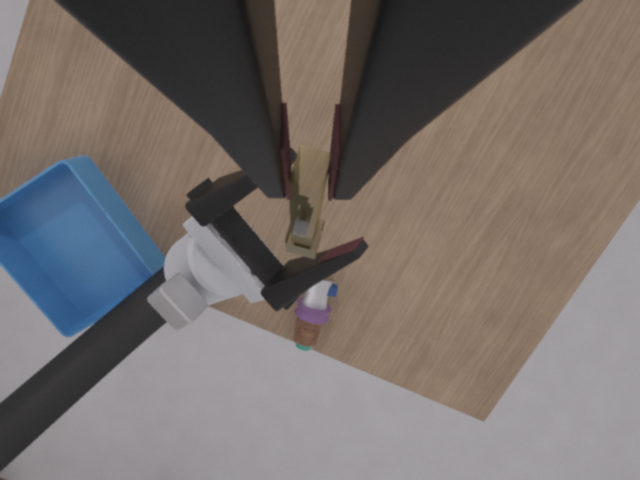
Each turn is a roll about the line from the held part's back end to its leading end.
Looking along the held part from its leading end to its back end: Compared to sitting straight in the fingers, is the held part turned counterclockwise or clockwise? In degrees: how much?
counterclockwise, 14 deg
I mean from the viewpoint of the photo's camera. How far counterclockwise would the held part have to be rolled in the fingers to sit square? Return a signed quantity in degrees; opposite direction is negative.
14
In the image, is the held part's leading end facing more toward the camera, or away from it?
away
